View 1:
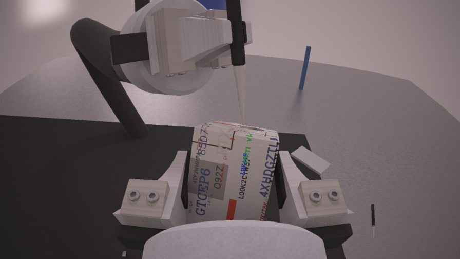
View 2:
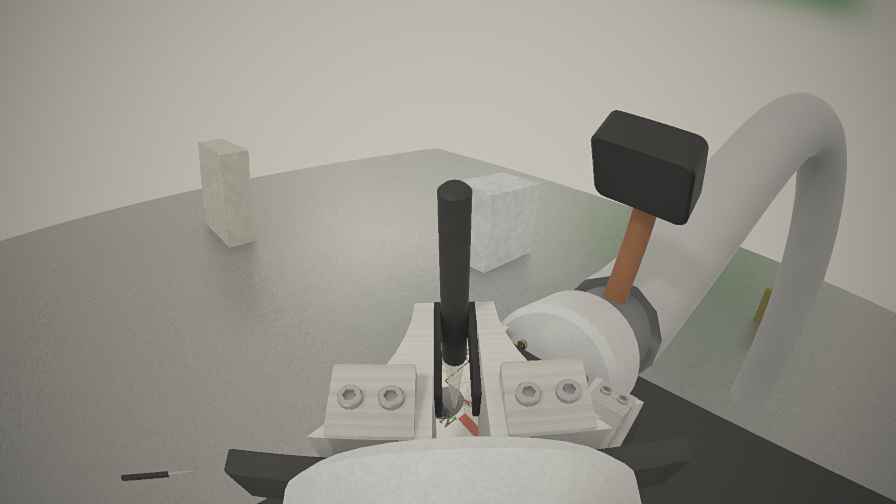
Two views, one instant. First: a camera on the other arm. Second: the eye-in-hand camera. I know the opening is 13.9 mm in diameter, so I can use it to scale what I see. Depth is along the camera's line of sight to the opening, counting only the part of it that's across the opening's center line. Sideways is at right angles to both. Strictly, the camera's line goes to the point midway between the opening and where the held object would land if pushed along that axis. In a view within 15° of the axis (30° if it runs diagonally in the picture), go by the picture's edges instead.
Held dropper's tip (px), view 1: (243, 122)
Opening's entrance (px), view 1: (252, 128)
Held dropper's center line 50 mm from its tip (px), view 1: (235, 28)
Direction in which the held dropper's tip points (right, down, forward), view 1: [0.09, 0.95, 0.31]
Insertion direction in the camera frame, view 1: [-0.15, 0.98, 0.12]
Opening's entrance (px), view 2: (445, 402)
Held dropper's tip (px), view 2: (454, 406)
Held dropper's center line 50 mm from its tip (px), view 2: (454, 317)
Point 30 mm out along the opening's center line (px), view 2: (414, 358)
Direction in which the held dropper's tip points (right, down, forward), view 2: [0.01, 0.74, 0.67]
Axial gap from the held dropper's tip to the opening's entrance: 2 mm
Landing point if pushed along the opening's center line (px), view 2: (456, 409)
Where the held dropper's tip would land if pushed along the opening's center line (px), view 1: (242, 127)
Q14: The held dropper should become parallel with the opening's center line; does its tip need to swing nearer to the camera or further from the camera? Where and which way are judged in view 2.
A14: Nearer
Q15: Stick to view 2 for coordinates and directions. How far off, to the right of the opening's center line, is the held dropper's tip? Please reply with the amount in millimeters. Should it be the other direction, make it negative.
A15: 2
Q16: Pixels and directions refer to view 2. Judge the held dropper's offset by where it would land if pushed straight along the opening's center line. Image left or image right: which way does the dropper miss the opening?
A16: Image right
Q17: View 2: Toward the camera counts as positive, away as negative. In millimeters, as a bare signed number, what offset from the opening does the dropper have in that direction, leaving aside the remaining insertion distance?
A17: 5
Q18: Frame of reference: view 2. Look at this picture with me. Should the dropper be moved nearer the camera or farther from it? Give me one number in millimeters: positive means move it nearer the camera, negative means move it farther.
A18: -5 mm
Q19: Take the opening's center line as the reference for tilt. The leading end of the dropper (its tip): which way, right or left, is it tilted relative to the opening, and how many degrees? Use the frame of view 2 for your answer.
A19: Left, 15°
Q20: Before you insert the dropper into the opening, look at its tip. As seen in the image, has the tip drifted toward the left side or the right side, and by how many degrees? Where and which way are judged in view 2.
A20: The left side, 15 degrees
